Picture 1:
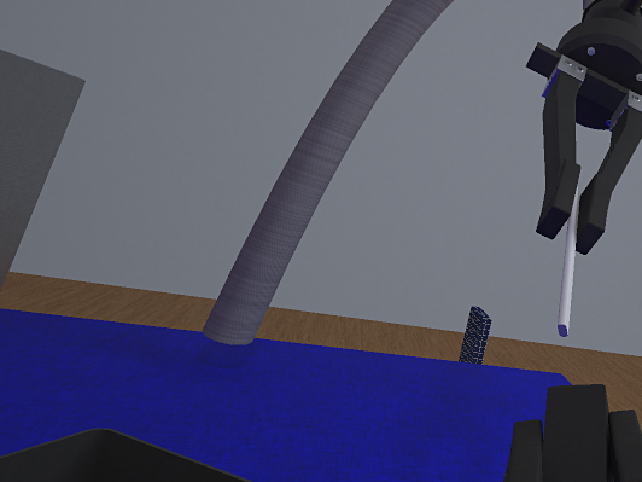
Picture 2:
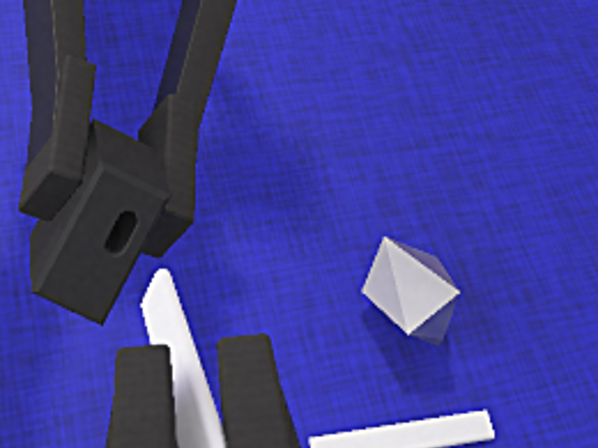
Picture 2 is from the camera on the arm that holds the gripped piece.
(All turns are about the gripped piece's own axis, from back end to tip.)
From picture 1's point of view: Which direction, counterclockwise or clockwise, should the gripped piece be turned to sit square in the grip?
clockwise
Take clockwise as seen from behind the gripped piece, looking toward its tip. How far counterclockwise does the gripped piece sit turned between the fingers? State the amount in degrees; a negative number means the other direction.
-32
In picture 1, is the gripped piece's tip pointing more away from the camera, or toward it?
toward
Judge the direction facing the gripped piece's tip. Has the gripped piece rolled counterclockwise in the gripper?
yes
